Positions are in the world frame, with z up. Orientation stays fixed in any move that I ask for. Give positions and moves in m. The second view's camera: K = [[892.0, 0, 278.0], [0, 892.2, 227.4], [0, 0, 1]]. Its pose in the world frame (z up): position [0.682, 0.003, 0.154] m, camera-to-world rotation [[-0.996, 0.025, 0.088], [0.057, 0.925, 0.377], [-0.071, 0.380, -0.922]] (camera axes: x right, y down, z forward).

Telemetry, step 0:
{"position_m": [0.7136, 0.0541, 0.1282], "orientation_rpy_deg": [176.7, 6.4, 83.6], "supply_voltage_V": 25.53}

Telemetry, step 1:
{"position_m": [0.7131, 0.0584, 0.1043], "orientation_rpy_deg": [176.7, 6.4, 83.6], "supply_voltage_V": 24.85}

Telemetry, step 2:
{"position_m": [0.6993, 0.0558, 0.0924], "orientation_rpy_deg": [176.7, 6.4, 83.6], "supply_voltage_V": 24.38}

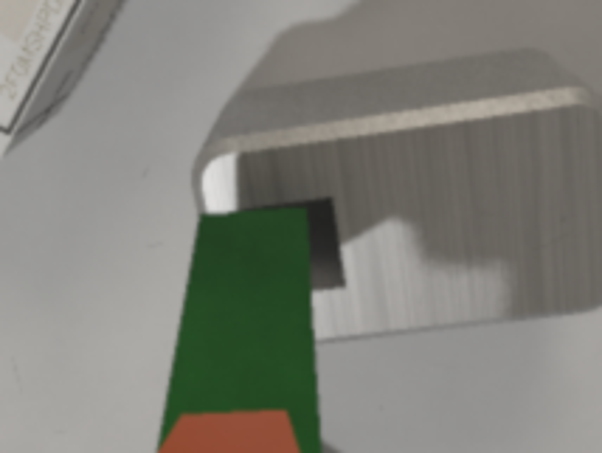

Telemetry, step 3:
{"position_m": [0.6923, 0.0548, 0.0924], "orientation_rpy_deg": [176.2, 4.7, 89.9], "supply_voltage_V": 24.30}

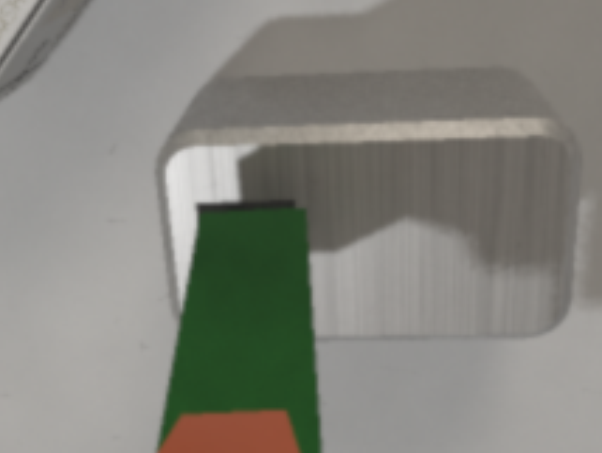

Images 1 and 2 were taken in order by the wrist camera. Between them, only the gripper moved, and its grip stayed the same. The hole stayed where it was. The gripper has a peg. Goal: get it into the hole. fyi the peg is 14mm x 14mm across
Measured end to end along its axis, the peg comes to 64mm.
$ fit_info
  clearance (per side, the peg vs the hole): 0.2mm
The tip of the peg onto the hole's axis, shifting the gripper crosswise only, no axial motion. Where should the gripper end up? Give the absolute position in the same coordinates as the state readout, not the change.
[0.6947, 0.0578, 0.0924]

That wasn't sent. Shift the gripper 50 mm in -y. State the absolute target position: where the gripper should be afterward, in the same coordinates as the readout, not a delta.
[0.6923, 0.0048, 0.0924]

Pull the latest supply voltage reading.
24.30 V
